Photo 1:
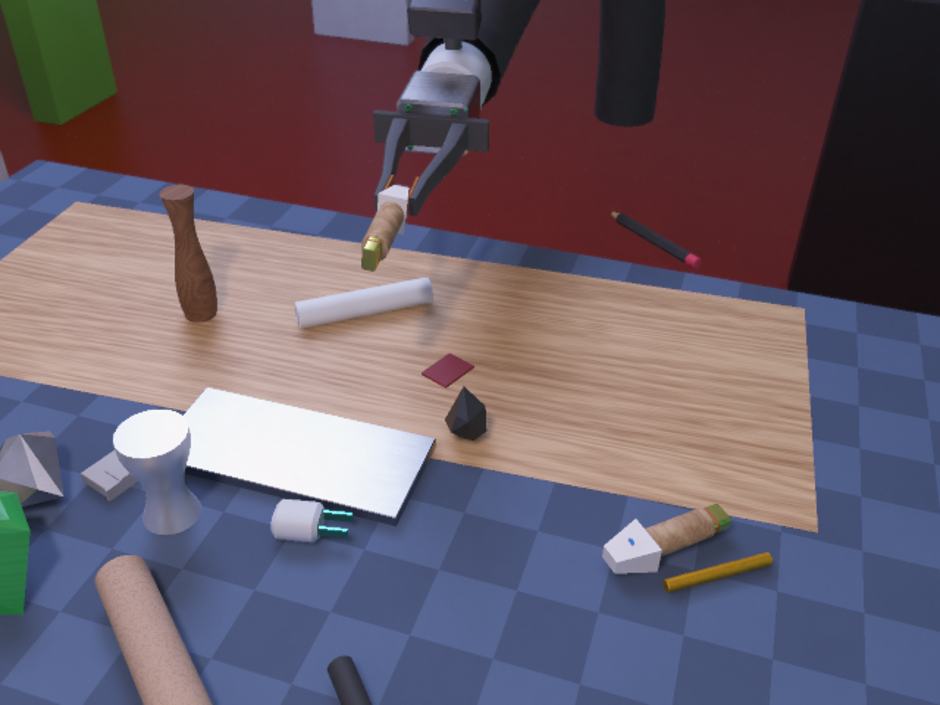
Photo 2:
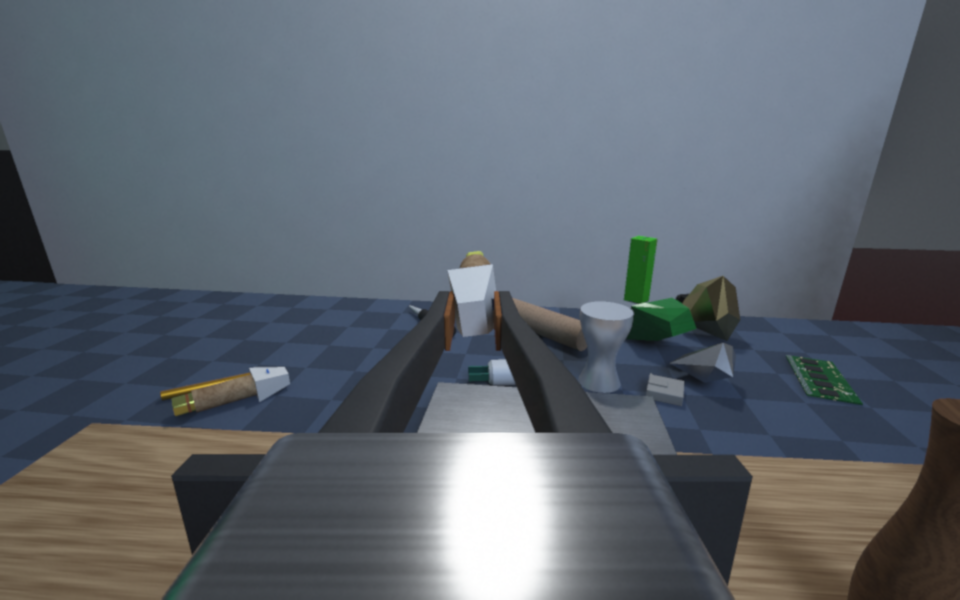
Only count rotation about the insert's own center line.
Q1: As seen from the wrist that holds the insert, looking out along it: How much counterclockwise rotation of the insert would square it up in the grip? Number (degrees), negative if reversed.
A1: -7
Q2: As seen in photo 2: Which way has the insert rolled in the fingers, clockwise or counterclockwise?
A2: Counterclockwise
